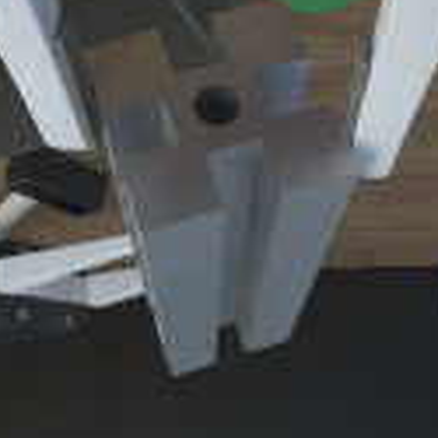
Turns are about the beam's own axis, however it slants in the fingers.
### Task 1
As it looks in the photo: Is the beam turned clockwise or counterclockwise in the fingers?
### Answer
counterclockwise

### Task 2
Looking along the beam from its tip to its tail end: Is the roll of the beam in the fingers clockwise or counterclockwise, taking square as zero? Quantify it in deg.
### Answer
clockwise, 25°

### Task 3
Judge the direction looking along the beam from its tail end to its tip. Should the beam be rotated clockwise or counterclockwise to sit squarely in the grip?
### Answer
clockwise
